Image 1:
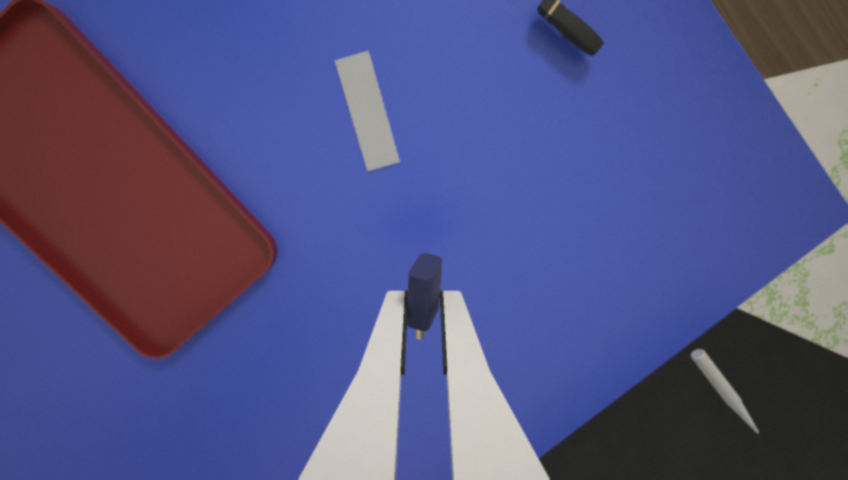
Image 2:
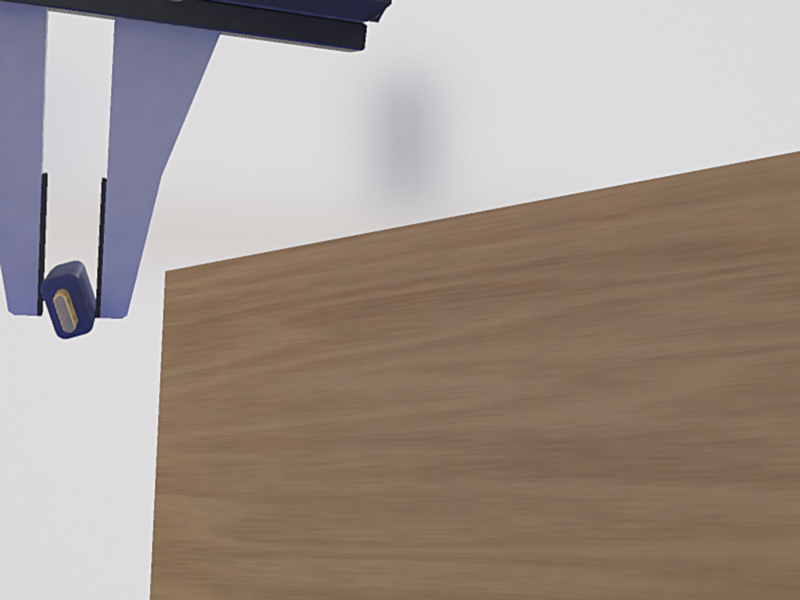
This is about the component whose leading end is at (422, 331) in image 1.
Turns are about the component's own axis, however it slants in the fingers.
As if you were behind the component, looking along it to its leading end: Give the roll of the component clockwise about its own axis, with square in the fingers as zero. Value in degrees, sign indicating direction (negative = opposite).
20
